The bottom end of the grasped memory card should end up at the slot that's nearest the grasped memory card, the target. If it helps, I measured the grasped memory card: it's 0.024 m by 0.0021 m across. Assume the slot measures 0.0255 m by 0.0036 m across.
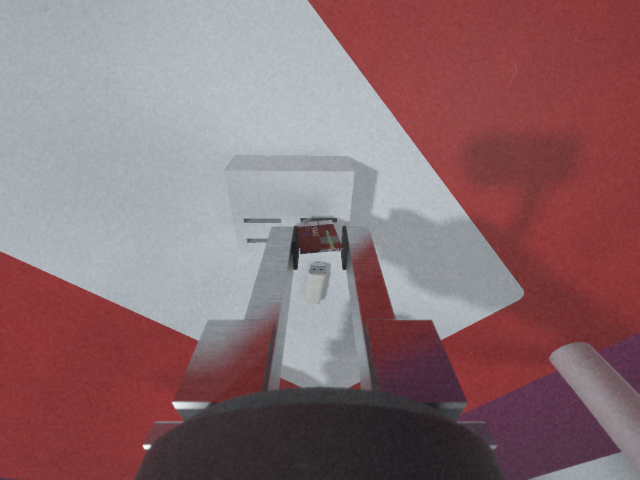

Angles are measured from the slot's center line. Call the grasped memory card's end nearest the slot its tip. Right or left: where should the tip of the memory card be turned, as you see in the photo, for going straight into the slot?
right

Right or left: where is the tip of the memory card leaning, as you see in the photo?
left

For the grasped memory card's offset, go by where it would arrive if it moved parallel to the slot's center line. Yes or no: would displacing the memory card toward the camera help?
No

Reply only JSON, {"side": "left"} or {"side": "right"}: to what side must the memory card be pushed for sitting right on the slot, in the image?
{"side": "right"}

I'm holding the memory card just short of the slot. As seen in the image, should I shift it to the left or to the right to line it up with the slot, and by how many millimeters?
To the right, 3.5 mm

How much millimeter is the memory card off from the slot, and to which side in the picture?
3.5 mm to the left
